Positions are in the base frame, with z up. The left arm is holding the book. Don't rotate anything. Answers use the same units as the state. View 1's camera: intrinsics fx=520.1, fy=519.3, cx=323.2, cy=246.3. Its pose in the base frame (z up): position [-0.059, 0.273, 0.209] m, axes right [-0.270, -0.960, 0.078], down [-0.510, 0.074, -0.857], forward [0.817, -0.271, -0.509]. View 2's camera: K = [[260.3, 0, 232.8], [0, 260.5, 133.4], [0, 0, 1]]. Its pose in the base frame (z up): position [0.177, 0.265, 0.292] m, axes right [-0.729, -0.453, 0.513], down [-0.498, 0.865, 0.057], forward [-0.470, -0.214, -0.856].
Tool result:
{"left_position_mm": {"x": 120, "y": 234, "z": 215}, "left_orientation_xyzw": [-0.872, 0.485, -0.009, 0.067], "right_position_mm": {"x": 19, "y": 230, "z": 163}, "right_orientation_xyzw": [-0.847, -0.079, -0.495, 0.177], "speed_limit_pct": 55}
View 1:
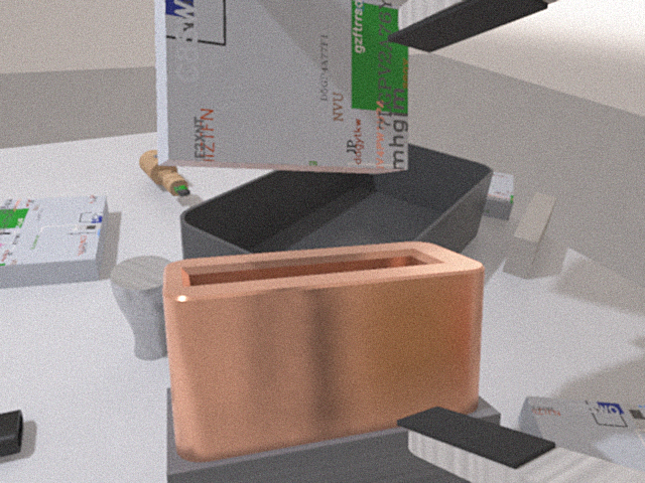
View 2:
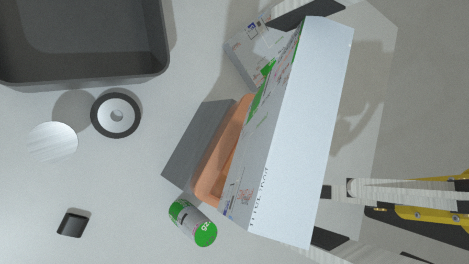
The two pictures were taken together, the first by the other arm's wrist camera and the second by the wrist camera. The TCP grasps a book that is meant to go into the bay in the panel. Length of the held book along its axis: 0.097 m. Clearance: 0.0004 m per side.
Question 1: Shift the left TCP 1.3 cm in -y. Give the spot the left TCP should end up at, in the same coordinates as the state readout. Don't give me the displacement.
{"x": 120, "y": 221, "z": 215}
